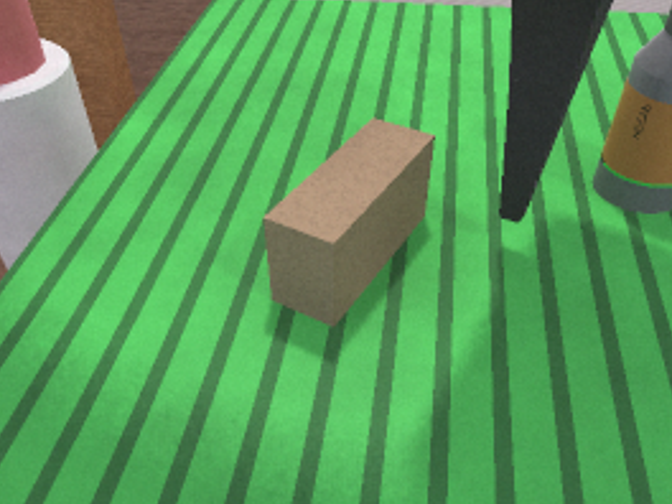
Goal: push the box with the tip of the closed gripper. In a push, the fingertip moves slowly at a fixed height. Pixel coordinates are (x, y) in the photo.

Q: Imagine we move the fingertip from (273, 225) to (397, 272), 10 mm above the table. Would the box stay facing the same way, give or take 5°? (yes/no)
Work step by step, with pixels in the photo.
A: In the photo, it goes mostly right.
The center of mass is at (354, 216). Projected to the push's height, it's at (353, 238).
The push's line passes below the center of mass.
Pushing right, below the center of mass, turns it counterclockwise.
Answer: no
